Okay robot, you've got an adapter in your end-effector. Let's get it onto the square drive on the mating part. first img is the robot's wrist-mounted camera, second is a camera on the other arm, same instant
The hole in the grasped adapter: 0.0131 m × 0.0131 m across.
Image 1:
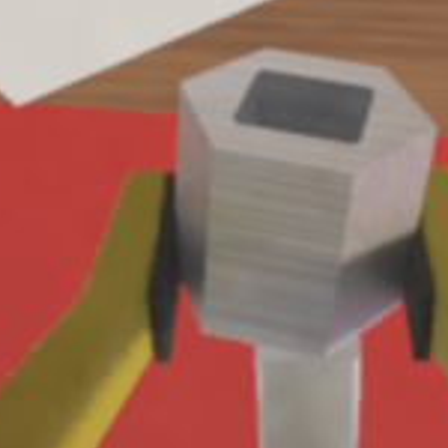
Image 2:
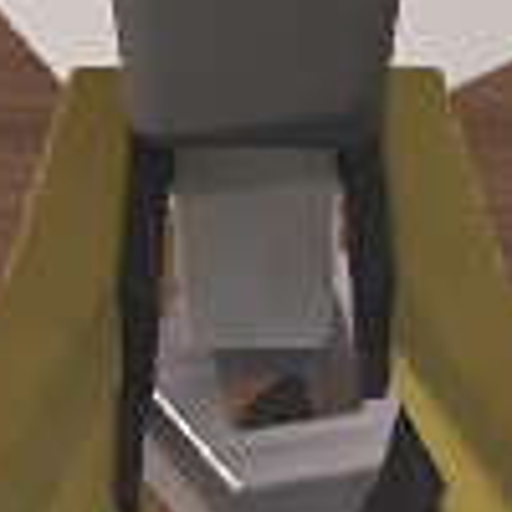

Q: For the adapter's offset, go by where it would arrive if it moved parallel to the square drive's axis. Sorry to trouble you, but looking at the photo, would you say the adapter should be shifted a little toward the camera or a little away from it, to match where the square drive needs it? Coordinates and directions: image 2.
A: away

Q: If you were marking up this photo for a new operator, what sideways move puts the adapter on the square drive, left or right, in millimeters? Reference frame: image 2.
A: Left, 2.7 mm

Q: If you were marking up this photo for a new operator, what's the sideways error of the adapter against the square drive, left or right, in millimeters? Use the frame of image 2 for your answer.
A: Right, 2.7 mm

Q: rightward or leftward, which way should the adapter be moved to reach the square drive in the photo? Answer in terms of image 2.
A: leftward

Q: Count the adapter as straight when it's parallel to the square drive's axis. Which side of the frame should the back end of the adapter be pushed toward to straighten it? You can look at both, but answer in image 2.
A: Right

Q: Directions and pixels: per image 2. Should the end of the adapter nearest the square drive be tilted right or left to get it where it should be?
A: left
